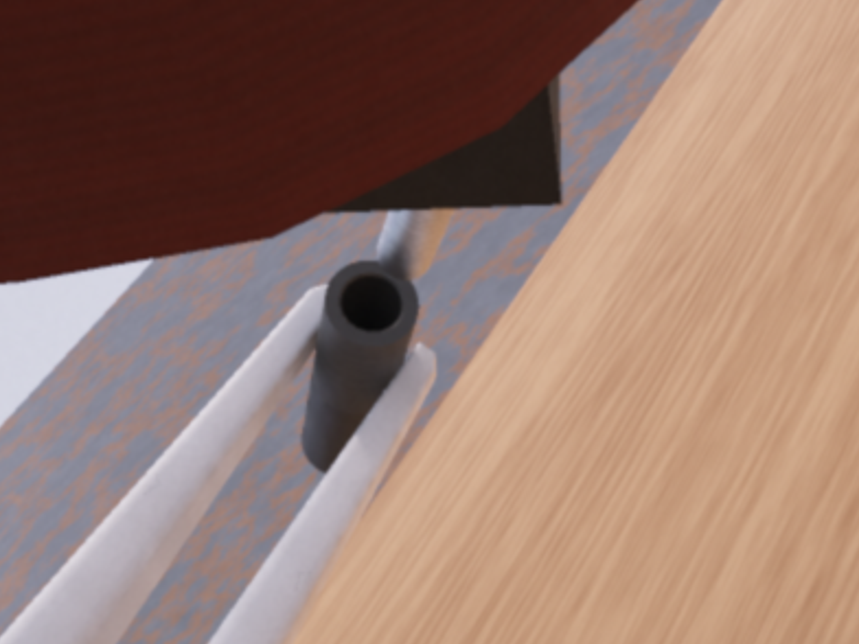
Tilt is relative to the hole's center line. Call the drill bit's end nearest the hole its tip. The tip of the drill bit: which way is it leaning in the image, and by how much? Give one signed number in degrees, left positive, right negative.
2°

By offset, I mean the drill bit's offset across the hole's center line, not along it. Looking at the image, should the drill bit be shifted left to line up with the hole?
Yes

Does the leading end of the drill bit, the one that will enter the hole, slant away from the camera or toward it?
away

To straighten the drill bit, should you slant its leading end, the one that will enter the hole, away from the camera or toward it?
toward

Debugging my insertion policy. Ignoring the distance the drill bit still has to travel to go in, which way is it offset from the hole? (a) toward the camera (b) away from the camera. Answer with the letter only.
b

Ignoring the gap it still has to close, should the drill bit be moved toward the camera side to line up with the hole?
Yes
